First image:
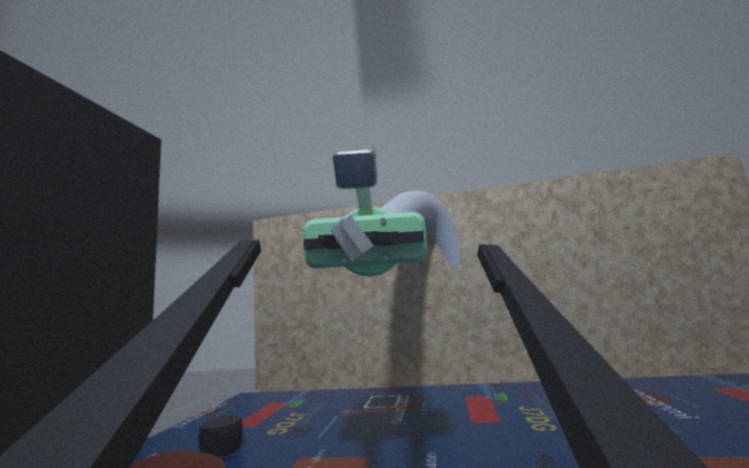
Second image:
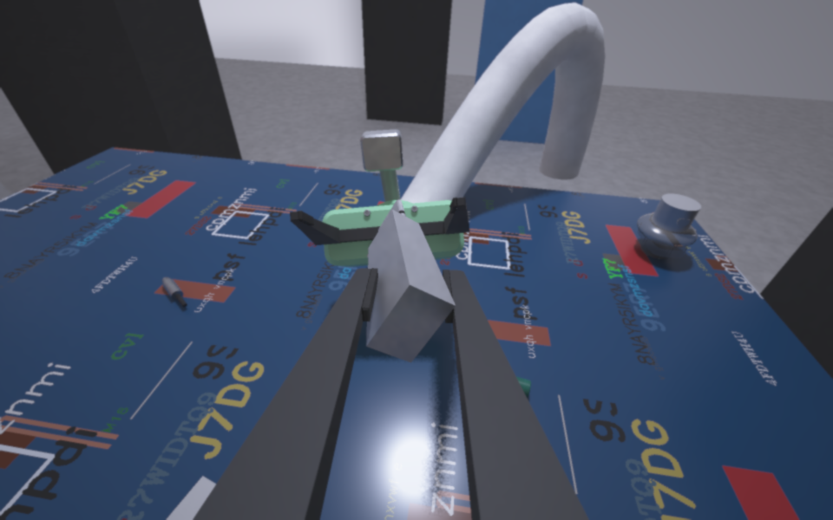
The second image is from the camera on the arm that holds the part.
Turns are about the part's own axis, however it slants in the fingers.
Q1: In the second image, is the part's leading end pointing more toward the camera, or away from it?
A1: away

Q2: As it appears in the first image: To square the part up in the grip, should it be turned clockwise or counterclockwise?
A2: clockwise

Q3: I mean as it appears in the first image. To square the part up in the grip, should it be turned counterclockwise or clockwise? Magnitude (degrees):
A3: clockwise, 31.7°
